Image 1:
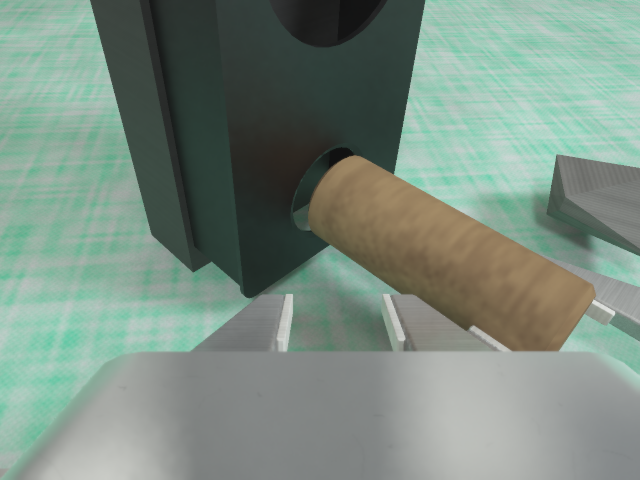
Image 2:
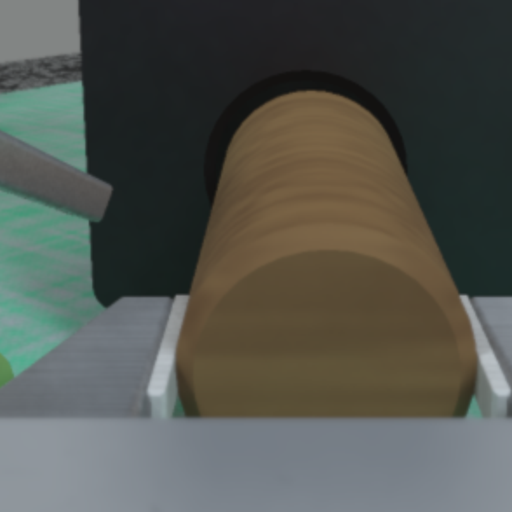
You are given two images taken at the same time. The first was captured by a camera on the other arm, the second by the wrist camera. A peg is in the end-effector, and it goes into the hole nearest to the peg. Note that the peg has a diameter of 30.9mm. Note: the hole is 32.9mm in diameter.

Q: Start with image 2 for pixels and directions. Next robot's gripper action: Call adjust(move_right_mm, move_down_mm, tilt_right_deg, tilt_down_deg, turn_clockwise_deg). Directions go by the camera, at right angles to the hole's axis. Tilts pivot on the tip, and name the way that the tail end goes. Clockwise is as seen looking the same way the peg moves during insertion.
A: adjust(-0.9, 0.0, 0, 0, 0)
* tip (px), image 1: (335,194)
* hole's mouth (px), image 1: (329,192)
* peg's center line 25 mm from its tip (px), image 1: (392,229)
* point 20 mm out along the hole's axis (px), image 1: (373,219)
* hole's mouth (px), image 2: (305,171)
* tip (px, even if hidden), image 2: (310,174)
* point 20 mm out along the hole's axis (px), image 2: (307,201)
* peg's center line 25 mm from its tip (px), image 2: (313,214)
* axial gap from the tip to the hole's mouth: 0.002 m
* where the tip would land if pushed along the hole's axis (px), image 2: (310,171)
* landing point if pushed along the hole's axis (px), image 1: (330,191)
